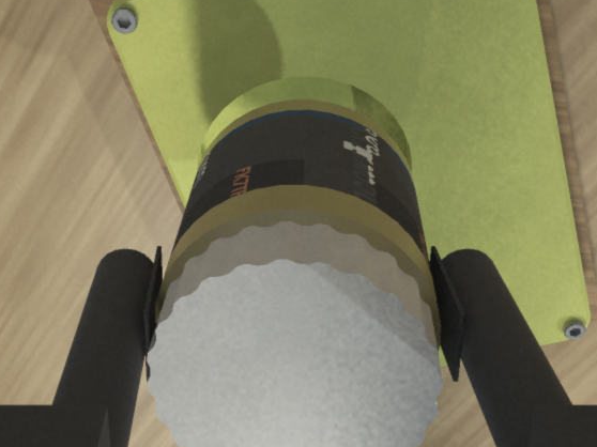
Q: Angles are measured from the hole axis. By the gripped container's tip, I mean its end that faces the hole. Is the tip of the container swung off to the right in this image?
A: Yes.
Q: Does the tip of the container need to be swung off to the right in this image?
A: No.
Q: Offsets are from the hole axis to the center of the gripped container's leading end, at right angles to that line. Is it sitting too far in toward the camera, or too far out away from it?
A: Too far in toward the camera
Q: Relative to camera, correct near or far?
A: Far
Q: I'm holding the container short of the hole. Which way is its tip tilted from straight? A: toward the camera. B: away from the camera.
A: B
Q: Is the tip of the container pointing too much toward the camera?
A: No
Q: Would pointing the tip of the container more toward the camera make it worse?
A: No
